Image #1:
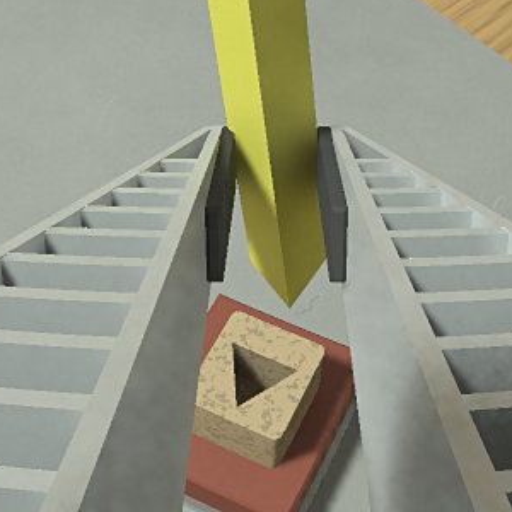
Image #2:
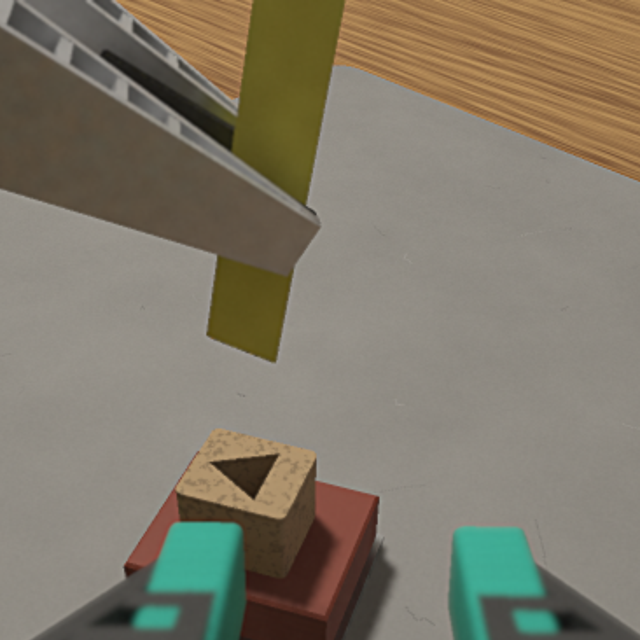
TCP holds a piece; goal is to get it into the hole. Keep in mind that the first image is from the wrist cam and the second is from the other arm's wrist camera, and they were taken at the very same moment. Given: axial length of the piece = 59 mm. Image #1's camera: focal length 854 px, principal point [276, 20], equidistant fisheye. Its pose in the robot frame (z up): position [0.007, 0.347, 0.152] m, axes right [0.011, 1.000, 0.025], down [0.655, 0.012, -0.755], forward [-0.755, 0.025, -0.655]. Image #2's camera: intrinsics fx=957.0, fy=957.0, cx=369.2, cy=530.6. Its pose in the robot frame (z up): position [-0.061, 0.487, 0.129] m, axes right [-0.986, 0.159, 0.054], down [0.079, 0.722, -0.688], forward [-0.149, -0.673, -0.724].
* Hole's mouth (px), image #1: [255, 373]
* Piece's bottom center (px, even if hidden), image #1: [289, 276]
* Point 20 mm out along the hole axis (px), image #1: [256, 325]
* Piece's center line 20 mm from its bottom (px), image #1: [277, 185]
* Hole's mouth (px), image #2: [247, 471]
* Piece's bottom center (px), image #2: [250, 343]
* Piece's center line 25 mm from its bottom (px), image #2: [275, 198]
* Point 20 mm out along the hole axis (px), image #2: [243, 391]
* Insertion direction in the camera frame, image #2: [-0.05, 0.69, 0.72]
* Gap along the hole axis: 34 mm
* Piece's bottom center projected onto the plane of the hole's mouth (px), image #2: [256, 489]
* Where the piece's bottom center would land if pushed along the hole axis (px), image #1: [283, 367]
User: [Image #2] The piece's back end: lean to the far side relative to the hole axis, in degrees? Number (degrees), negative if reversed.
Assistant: 8
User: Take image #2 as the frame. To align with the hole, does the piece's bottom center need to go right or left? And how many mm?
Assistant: 2 mm left
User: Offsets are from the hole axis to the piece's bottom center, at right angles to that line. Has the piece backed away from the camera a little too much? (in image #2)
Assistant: No
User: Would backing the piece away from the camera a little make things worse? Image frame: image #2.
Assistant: No
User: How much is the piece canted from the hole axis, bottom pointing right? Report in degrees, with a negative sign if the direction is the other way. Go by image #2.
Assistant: -11
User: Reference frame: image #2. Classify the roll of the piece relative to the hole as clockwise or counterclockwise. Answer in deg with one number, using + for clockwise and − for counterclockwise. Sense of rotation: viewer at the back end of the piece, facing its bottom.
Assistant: -25
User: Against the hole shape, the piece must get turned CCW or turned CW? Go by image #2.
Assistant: CW
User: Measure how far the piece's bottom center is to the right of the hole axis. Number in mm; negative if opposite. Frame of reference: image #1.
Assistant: 5
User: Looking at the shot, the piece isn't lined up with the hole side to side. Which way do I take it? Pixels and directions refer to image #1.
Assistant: Left
